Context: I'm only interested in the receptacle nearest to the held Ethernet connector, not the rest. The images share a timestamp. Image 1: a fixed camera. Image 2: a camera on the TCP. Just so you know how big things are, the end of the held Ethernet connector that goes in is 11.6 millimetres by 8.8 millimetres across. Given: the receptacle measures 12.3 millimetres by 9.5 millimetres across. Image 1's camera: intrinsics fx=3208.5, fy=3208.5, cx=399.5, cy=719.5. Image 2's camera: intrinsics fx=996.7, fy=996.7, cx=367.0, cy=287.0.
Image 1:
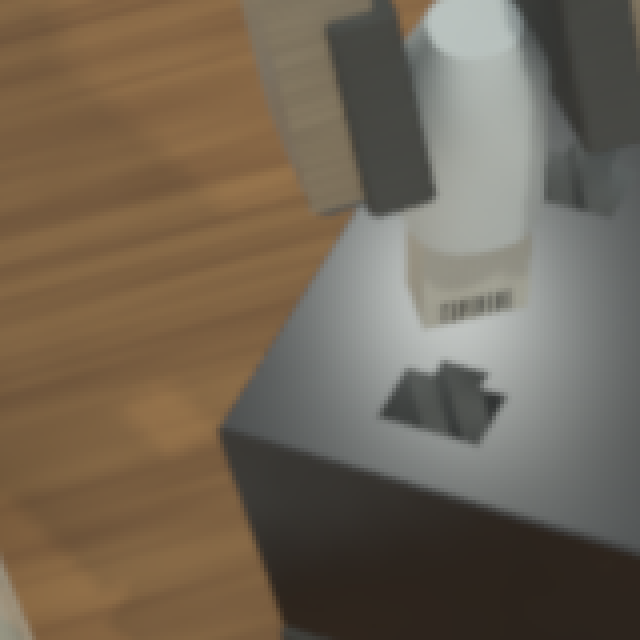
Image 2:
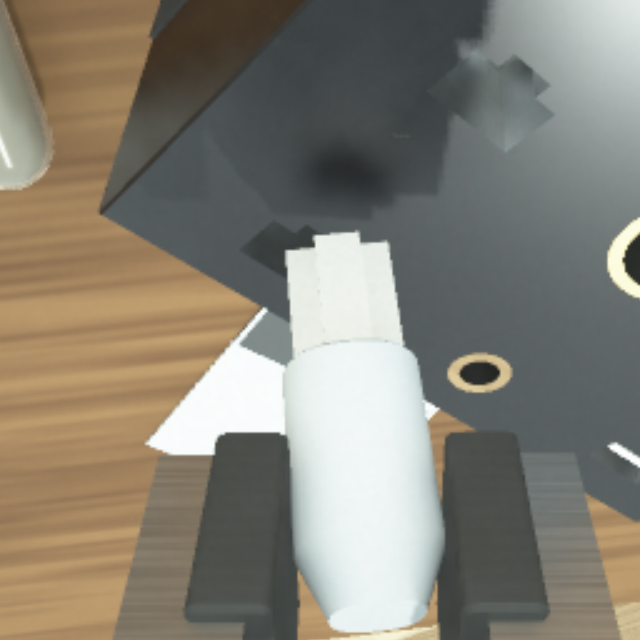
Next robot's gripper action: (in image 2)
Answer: Tilt the held Ethernet connector's tail end 9 deg to the left and 5 deg toward the viewer, pivoting on its tip. Roll it 42 deg clockwise, as seen from its tail end. Move the held Ethernet connector 5.2 mm to the left and 8.0 mm away from the viewer. Then push it straight in.

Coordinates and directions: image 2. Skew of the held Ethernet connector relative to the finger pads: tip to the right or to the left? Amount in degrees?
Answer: 6 deg left
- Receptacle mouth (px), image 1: (442, 406)
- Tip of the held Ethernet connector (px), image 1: (467, 296)
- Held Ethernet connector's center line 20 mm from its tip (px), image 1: (470, 171)
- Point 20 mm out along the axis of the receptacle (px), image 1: (411, 281)
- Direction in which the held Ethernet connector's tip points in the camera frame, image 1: [0.00, 0.51, 0.86]
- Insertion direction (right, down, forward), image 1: [0.17, 0.55, 0.81]
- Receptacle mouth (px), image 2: (294, 259)
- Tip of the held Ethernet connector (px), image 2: (337, 262)
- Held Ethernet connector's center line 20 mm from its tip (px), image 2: (354, 413)
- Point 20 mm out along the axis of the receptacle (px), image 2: (279, 387)
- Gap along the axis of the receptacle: 7.2 mm
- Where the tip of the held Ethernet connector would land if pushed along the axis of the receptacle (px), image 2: (341, 218)
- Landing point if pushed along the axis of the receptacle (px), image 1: (477, 340)
